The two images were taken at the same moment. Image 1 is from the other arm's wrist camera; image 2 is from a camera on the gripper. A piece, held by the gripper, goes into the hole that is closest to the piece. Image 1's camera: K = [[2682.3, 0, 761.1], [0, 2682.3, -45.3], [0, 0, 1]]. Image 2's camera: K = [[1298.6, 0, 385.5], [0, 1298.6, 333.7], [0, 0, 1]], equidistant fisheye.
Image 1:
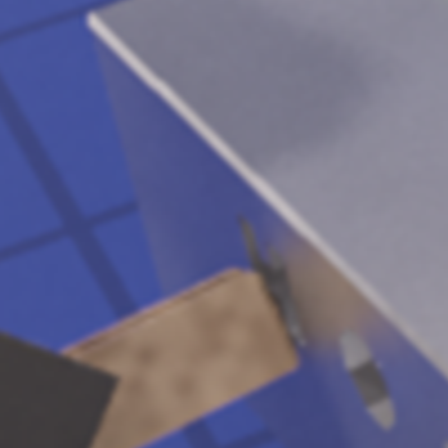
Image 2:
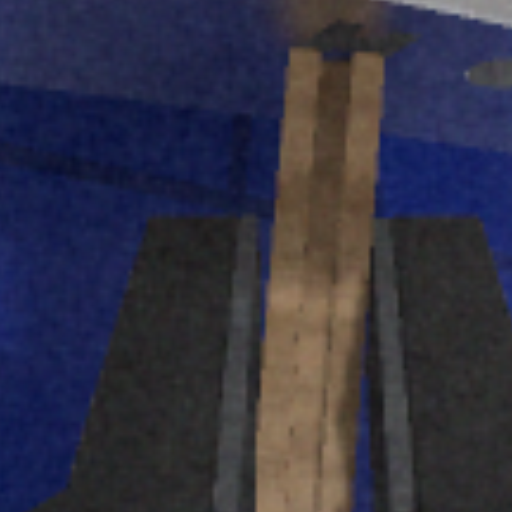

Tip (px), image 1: (271, 314)
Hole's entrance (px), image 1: (270, 278)
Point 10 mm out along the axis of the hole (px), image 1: (156, 331)
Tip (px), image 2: (336, 62)
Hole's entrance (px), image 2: (355, 44)
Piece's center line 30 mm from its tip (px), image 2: (310, 390)
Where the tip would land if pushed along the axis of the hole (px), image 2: (336, 55)
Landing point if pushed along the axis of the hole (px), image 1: (278, 310)
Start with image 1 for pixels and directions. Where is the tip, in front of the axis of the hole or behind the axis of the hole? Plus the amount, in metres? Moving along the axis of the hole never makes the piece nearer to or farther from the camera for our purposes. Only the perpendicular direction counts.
Behind, 0.002 m
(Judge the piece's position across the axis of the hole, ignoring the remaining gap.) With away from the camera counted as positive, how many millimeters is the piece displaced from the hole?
2 mm
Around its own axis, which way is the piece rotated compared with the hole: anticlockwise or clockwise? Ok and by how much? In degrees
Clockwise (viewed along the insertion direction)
Anticlockwise, 28°
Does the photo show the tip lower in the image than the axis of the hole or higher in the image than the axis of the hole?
Lower
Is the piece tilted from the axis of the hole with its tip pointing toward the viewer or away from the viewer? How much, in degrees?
Toward, 6°
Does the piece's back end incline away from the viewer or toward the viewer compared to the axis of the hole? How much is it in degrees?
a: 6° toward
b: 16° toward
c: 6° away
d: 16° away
c
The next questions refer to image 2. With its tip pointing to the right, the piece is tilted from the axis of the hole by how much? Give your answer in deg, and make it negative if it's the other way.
6
